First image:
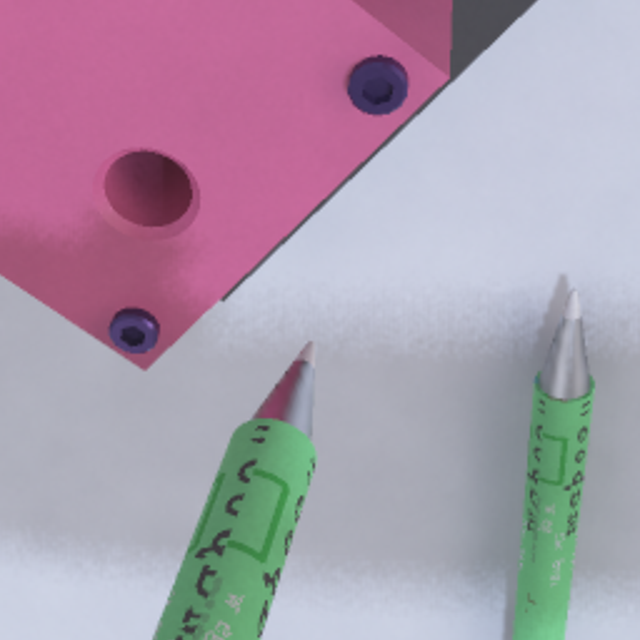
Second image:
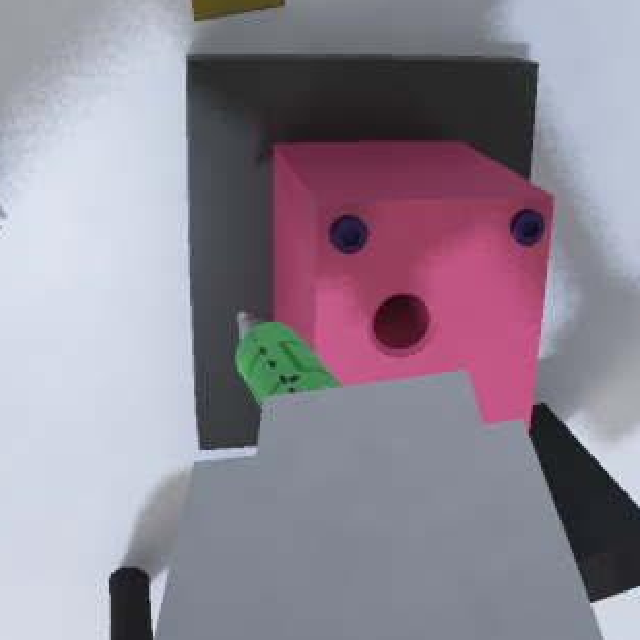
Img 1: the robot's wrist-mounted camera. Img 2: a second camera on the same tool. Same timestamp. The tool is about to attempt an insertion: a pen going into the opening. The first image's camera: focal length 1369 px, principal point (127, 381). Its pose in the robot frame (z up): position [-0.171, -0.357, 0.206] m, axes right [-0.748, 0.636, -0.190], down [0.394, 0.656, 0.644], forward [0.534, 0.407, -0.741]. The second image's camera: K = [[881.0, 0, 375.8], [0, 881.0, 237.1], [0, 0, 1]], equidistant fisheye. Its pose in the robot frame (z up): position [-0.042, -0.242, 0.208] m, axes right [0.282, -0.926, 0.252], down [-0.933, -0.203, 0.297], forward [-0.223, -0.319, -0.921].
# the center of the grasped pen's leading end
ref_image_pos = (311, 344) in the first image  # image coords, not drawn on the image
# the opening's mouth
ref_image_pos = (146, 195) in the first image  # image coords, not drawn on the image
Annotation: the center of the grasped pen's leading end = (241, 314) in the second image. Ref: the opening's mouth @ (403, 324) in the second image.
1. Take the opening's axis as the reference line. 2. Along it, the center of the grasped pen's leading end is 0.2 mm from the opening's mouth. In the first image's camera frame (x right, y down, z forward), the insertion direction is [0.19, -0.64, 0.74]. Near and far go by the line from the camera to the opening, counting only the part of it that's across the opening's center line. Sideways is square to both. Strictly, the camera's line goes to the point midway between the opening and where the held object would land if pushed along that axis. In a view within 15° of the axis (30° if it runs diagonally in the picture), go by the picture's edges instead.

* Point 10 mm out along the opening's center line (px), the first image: (131, 240)
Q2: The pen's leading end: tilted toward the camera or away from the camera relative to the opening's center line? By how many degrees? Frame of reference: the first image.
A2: Toward, 2°
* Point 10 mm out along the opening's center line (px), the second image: (419, 346)
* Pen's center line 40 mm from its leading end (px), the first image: (233, 565)
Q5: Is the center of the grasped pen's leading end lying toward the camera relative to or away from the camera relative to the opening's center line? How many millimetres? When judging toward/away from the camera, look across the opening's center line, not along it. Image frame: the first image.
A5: Away, 17 mm
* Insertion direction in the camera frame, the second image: [-0.25, -0.30, 0.92]
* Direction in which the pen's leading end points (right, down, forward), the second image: [-0.35, -0.21, 0.91]
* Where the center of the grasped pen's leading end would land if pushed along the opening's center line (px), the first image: (311, 343)
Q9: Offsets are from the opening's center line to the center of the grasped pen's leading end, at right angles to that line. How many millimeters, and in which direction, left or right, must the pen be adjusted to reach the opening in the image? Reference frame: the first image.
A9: 25 mm, left
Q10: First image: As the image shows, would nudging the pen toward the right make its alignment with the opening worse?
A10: Yes
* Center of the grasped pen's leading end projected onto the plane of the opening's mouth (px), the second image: (241, 314)
